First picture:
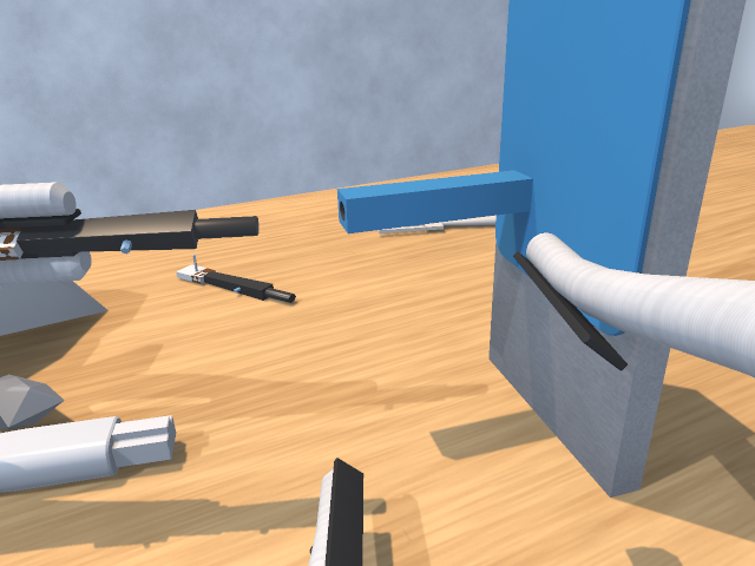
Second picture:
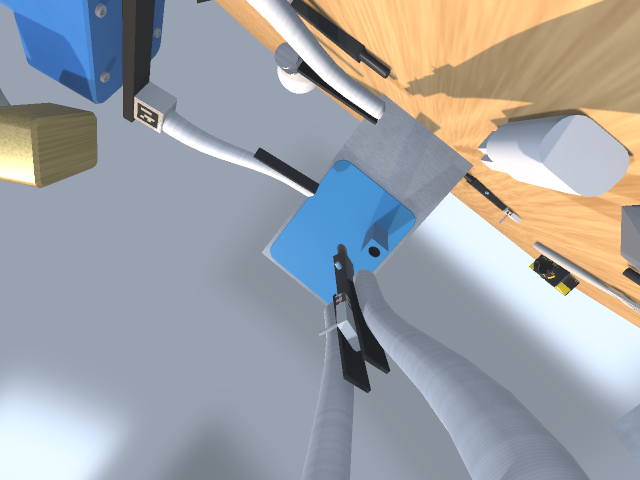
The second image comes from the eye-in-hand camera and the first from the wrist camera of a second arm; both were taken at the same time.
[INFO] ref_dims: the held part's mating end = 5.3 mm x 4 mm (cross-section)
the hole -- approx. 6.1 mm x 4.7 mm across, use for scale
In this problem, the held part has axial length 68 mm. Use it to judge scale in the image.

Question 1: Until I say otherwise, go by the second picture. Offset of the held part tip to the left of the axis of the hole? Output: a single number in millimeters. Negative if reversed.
13.9
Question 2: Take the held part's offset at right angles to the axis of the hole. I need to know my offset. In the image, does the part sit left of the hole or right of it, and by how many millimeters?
Left of it, 13.9 mm
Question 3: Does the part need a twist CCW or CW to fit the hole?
It needs a 21° twist CCW.
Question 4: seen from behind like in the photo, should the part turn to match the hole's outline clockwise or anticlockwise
anticlockwise
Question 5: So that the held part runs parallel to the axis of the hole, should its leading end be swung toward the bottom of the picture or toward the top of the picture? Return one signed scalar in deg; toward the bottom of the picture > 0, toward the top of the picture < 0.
7
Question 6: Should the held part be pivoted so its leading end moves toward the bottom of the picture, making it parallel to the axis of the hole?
Yes
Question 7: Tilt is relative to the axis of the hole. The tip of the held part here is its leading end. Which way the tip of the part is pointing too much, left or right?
It points too much to the left.
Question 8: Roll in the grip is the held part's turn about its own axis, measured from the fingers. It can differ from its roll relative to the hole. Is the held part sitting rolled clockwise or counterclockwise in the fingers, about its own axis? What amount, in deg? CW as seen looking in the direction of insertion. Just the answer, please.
21 degrees clockwise
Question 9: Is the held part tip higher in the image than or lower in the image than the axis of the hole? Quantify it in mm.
6.3 mm higher
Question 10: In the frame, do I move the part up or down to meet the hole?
down
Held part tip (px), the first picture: (257, 225)
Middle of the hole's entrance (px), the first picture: (342, 211)
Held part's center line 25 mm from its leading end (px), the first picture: (146, 231)
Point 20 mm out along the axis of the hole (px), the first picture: (266, 219)
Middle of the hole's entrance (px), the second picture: (374, 251)
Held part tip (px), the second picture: (341, 249)
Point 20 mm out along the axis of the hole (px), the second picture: (372, 262)
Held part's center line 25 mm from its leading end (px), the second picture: (344, 271)
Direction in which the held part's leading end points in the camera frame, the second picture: [0.04, -0.32, 0.95]
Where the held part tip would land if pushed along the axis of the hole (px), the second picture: (347, 238)
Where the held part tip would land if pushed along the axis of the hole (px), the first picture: (355, 214)
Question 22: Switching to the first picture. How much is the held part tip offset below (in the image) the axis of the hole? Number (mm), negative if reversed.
1.2
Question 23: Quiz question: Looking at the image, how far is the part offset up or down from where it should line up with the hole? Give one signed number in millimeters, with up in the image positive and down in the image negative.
-1.2 mm
